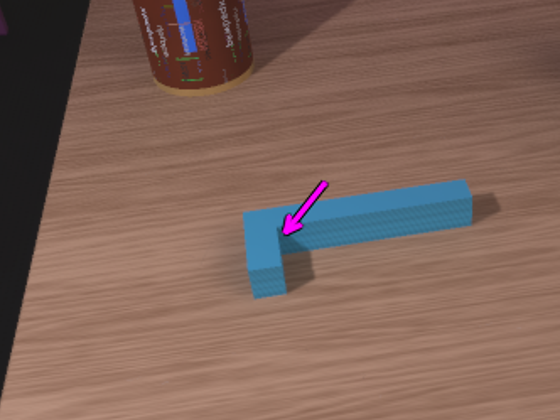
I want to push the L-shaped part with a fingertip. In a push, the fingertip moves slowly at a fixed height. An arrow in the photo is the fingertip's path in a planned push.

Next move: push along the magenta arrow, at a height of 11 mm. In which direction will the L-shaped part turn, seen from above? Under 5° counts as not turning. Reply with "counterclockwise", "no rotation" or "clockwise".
counterclockwise
